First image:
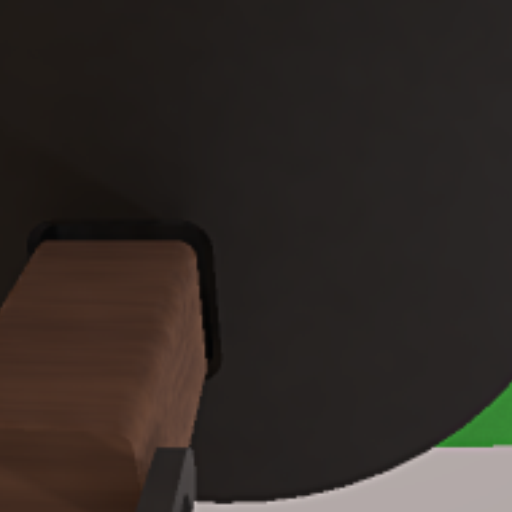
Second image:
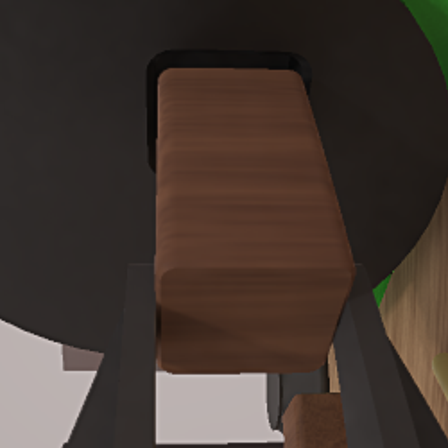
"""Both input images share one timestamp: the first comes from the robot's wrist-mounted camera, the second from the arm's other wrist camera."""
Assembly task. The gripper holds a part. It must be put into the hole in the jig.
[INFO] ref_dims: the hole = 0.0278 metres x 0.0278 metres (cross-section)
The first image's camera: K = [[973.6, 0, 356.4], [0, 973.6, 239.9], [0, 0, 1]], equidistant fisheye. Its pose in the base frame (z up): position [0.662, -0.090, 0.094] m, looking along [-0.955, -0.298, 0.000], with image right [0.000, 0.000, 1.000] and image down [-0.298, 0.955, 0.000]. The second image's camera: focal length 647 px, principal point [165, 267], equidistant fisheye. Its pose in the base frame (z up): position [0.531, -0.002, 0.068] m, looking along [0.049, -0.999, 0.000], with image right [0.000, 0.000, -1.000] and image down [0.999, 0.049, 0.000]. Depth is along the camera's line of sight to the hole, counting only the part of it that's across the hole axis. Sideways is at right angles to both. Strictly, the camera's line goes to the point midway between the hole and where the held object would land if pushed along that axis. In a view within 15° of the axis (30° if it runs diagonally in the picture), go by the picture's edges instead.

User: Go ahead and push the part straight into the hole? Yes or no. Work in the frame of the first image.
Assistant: Yes. It's lined up and straight, so push it straight in.
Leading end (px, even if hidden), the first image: [122, 310]
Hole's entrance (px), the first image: [125, 304]
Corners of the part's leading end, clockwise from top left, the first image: [38, 242], [191, 242], [203, 375], [61, 372]
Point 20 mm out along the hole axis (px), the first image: [98, 373]
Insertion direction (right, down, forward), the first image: [0.00, -0.45, 0.89]
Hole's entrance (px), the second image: [226, 119]
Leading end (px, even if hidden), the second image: [227, 125]
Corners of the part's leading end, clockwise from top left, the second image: [162, 69], [299, 71], [283, 175], [162, 174]
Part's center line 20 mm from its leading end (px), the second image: [235, 194]
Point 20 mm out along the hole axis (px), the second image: [234, 186]
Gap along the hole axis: 0.002 m
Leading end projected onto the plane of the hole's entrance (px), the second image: [226, 119]
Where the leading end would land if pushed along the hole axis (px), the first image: [125, 304]
